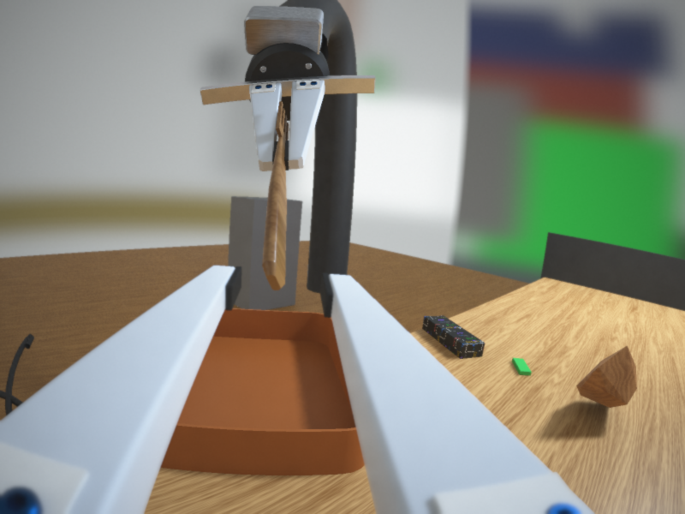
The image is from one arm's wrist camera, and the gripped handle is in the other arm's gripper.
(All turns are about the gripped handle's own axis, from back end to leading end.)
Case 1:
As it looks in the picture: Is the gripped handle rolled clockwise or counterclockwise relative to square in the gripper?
Counterclockwise
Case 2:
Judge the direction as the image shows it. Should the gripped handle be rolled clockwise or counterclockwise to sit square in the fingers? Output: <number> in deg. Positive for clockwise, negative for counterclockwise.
10
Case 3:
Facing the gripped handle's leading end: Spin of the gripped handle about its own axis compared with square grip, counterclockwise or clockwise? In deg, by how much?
10° counterclockwise
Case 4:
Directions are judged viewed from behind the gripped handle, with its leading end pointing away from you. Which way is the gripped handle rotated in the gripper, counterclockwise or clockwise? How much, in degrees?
10° clockwise
